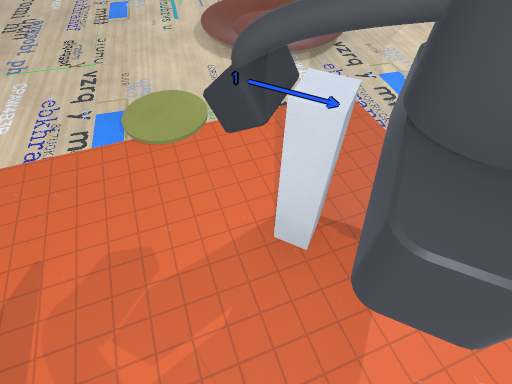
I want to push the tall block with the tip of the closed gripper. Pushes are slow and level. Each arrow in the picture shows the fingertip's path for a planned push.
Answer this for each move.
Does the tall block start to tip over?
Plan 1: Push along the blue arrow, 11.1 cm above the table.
Yes
